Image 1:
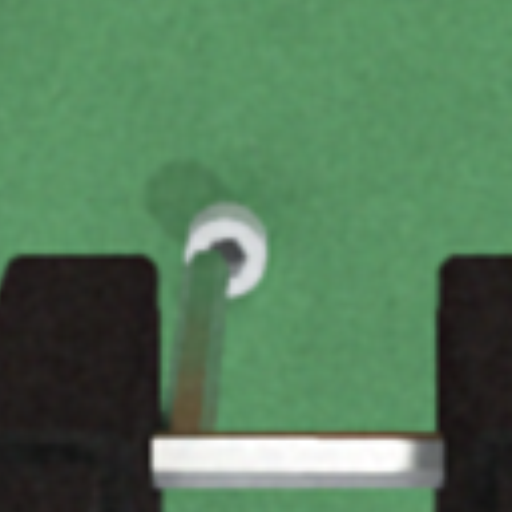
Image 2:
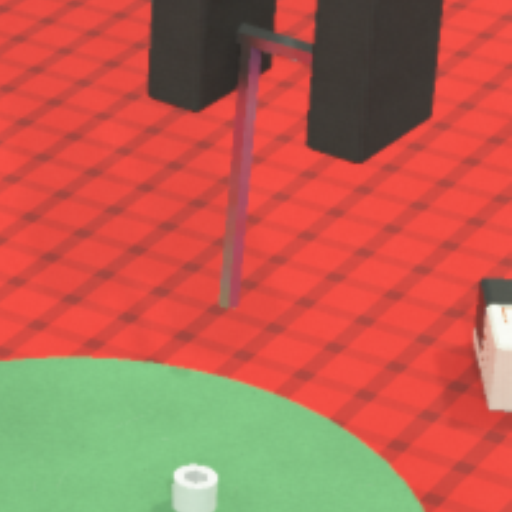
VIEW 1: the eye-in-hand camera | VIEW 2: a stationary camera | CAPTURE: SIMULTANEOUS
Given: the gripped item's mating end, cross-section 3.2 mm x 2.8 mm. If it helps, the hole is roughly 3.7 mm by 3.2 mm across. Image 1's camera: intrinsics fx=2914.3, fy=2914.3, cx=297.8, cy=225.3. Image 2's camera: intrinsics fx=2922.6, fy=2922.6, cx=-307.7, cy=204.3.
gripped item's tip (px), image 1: [207, 269]
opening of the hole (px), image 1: [225, 258]
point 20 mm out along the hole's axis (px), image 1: [218, 339]
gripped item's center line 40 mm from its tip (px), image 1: [184, 455]
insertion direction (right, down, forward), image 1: [0.00, -0.28, 0.96]
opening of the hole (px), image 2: [195, 476]
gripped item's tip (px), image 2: [228, 304]
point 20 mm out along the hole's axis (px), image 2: [203, 356]
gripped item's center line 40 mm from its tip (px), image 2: [251, 42]
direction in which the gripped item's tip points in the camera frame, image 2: [0.00, 0.90, 0.43]
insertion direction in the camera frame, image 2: [0.02, 0.89, 0.46]
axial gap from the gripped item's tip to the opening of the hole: 25 mm
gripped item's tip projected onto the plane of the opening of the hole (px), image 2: [218, 455]
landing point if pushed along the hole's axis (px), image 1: [216, 173]

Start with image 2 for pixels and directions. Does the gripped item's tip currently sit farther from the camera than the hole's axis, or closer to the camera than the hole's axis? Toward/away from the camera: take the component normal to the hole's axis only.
farther

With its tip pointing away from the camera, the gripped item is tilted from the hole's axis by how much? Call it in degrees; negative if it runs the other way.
-2

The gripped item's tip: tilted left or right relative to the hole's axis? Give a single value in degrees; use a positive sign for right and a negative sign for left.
-1

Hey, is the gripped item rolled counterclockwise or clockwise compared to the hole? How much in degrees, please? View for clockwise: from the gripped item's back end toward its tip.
clockwise, 1°
